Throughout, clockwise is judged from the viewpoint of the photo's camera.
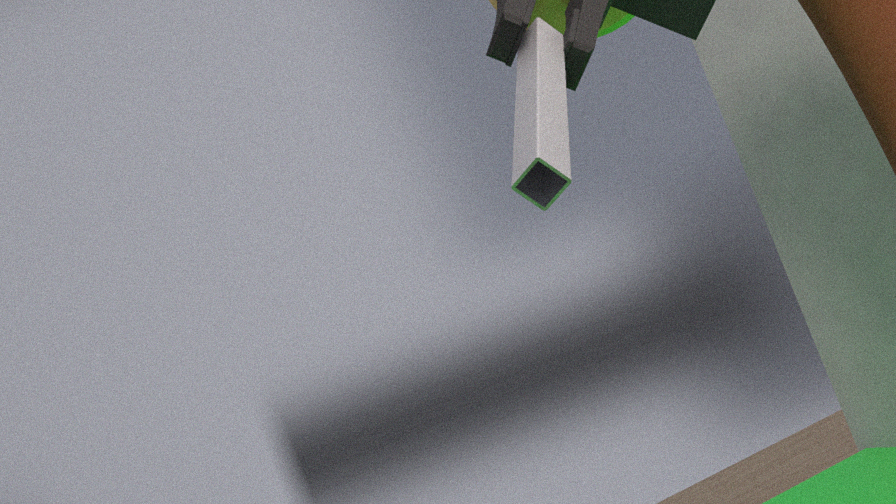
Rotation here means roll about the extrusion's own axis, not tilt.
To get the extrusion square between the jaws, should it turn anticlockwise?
Yes

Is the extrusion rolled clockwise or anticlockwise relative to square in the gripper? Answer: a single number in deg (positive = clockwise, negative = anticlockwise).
16.1
